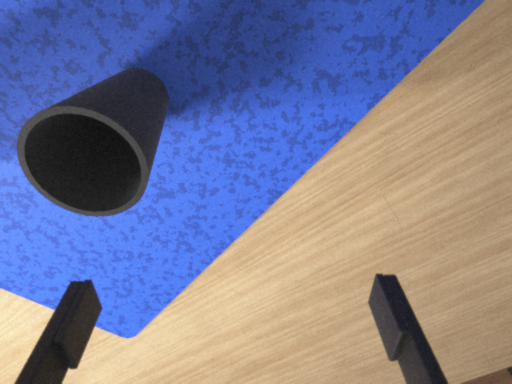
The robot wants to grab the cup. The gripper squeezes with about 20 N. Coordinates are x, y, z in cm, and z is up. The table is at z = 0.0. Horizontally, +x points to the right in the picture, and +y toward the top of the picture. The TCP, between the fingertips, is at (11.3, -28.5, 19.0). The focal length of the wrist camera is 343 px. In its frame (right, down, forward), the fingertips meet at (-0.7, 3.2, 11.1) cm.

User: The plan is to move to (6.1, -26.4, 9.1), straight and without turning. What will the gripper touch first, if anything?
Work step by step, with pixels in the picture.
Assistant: Path of the gripper's tip: (235, 290) to (139, 117)
Height above the table: 19.0 cm to 9.1 cm
After 9.7 cm, a finger hits the cup at (41, 122).
Answer: The cup

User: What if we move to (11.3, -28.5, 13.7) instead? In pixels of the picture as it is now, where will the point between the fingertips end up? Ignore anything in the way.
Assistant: (238, 197)

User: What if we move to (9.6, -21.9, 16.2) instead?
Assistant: (170, 53)

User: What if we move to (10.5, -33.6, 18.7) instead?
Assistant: (219, 367)

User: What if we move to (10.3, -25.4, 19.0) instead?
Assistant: (193, 213)

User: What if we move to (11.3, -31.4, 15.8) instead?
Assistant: (239, 277)

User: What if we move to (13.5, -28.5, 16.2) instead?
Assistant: (294, 232)

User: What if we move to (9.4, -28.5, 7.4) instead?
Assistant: (208, 138)
